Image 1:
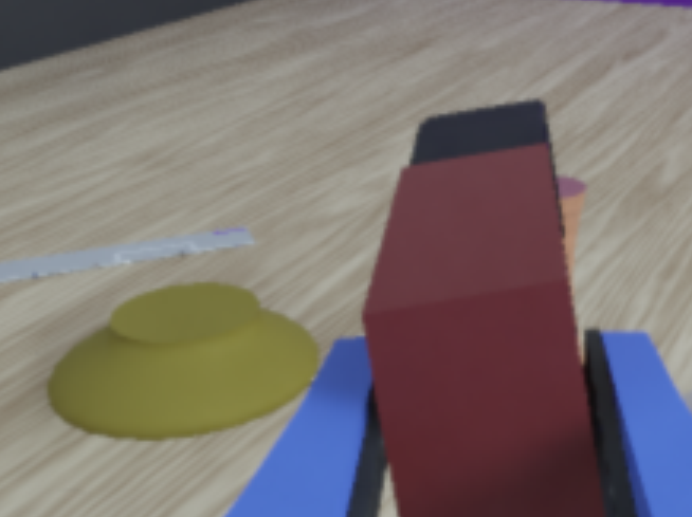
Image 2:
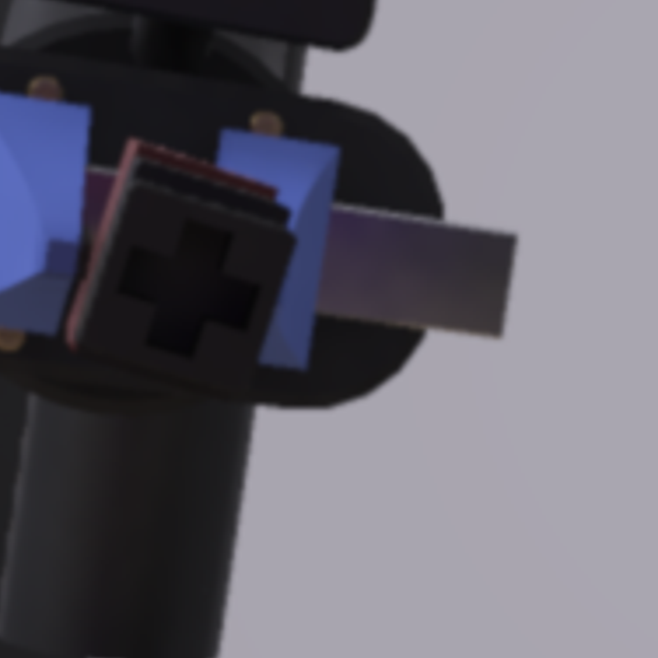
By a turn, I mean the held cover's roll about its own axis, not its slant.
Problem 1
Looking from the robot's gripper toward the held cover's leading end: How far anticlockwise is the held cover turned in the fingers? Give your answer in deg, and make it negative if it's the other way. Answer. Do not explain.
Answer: 9

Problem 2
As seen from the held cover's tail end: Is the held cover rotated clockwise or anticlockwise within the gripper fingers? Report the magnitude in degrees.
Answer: Anticlockwise, 9°
